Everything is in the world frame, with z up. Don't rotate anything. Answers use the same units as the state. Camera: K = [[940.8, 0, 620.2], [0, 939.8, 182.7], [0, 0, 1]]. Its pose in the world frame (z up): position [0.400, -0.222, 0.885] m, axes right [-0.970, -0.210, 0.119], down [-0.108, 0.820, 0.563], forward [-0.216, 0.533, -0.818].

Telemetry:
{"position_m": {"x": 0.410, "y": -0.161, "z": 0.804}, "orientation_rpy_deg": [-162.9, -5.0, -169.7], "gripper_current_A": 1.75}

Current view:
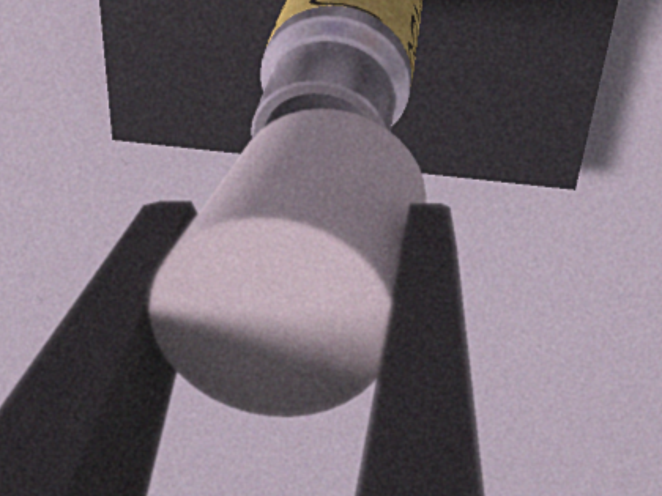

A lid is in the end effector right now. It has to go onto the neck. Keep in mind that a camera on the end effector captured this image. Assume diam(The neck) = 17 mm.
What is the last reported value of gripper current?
1.75 A
